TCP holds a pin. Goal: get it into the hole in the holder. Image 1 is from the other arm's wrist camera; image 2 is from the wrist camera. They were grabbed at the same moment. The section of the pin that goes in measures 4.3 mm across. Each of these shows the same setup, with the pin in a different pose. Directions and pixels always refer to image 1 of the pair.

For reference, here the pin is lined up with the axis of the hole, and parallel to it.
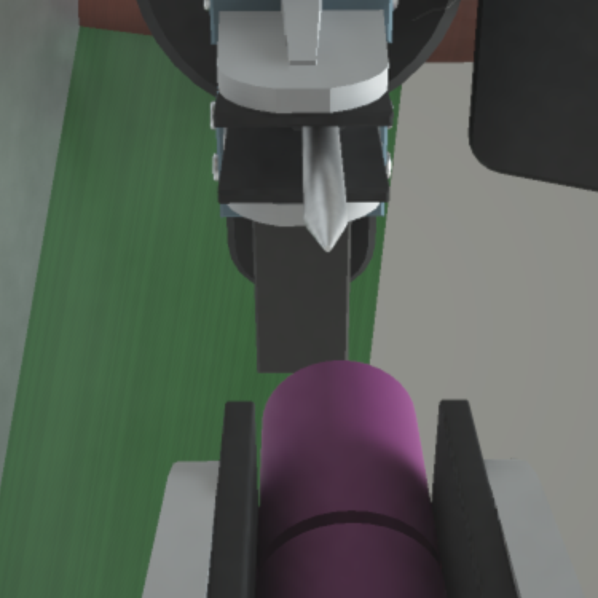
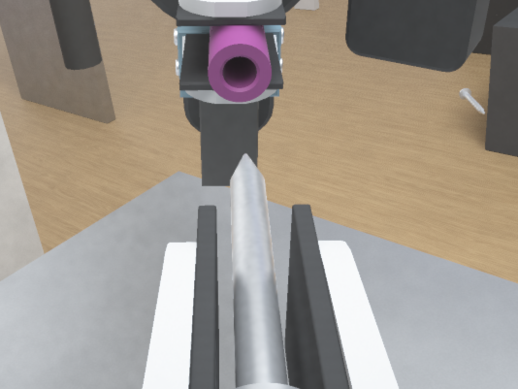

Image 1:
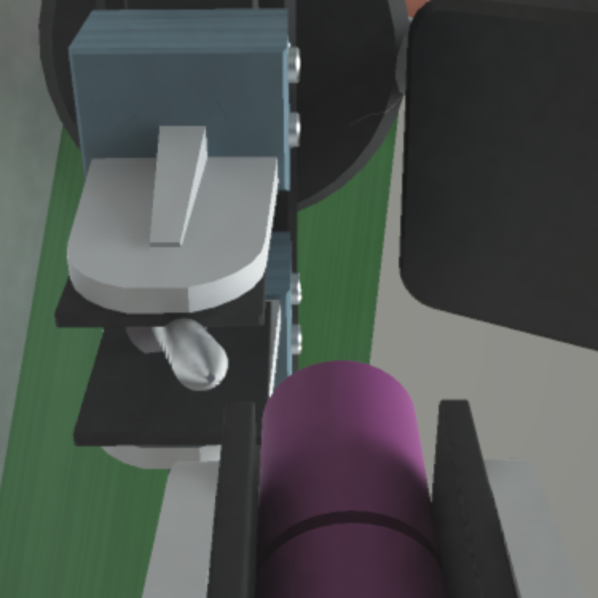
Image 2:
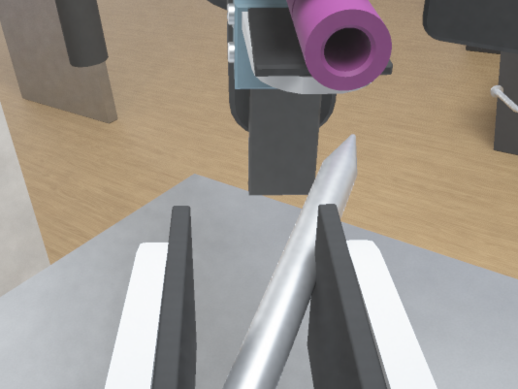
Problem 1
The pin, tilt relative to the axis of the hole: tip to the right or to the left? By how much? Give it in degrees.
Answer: Right, 11°
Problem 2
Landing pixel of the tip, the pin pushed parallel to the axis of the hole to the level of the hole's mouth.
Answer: (205, 418)

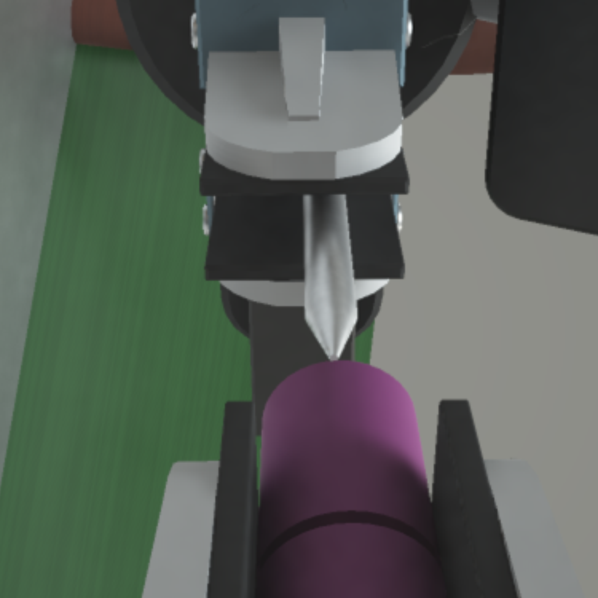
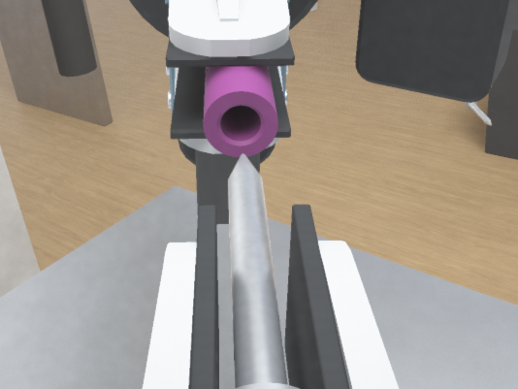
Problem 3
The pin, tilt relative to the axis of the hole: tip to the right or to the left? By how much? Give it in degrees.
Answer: 0°
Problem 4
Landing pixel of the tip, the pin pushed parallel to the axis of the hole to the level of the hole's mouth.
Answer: (338, 424)
